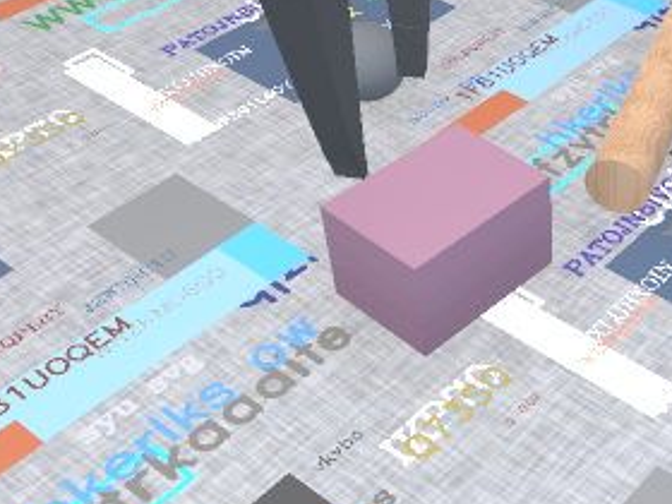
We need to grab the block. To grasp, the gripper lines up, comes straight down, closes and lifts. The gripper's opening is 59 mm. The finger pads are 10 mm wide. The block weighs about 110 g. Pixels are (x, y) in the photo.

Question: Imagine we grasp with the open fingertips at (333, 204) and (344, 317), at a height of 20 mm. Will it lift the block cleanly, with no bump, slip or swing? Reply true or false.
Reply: false
